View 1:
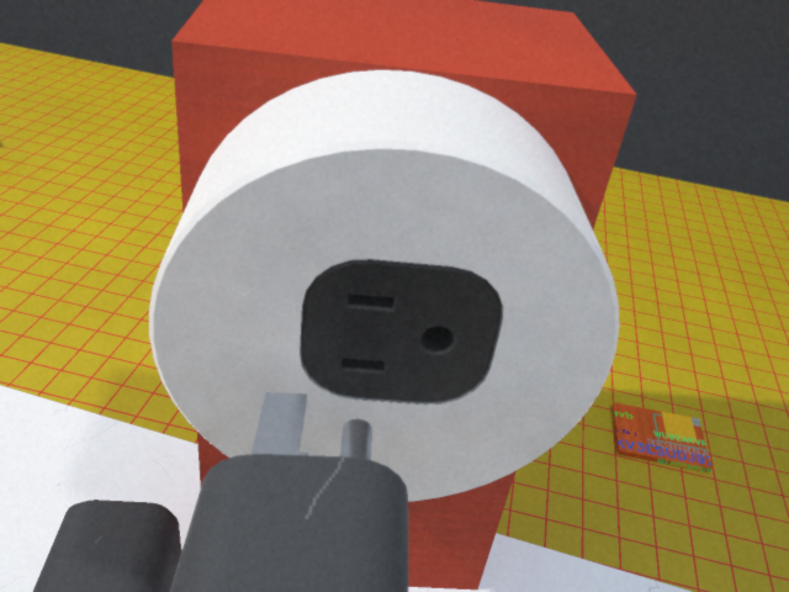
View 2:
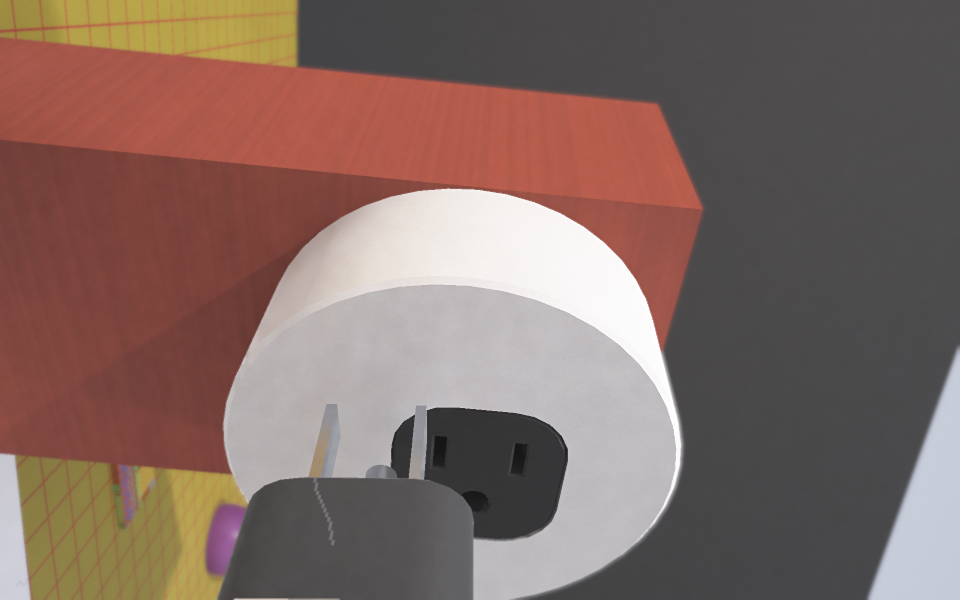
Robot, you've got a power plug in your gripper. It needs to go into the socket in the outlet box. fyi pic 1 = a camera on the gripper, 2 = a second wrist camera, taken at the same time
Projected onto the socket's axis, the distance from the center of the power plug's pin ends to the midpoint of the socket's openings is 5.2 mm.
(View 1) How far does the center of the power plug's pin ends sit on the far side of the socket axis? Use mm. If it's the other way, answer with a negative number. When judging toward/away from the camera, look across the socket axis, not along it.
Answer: 15

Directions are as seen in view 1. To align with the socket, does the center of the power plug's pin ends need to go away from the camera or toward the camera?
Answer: Toward

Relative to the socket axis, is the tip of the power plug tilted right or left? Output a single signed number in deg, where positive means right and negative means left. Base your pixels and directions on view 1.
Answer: 1

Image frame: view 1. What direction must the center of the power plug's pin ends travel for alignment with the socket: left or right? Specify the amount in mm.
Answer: Right, 12 mm

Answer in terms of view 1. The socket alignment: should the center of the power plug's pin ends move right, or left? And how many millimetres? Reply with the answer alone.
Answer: Right, 12 mm

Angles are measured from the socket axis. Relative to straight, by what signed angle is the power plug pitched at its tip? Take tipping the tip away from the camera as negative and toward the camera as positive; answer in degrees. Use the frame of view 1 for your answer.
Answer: -2°

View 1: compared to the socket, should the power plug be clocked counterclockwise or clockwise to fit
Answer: clockwise

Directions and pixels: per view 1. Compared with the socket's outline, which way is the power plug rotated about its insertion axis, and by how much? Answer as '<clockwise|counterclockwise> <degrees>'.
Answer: counterclockwise 4

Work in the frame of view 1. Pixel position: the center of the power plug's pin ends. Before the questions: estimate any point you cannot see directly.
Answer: [320, 426]

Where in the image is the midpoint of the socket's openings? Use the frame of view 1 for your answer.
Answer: [399, 337]

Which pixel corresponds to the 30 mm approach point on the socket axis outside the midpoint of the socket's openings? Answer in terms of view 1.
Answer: [404, 498]

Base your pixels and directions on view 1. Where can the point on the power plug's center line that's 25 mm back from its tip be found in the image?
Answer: [302, 563]

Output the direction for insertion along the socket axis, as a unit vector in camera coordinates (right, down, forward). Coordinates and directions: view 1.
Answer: [-0.03, -0.58, 0.81]

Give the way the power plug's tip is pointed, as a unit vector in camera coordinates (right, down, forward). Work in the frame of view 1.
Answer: [0.00, -0.55, 0.84]

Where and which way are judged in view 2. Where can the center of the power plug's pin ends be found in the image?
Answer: [379, 445]

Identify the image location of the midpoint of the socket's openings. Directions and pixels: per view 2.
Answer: [476, 479]

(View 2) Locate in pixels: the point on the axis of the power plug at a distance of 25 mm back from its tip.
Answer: [358, 591]

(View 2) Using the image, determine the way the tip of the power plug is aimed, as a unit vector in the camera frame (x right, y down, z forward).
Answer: [0.00, -0.55, 0.84]

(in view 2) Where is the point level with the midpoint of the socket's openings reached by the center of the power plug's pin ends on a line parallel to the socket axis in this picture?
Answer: [384, 421]

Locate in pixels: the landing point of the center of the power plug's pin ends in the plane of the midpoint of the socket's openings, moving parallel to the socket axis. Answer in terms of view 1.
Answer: [323, 403]

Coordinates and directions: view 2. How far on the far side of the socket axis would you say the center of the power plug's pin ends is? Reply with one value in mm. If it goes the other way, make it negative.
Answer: -11

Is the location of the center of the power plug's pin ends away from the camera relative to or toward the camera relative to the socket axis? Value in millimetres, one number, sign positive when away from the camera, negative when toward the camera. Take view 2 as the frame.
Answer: -11
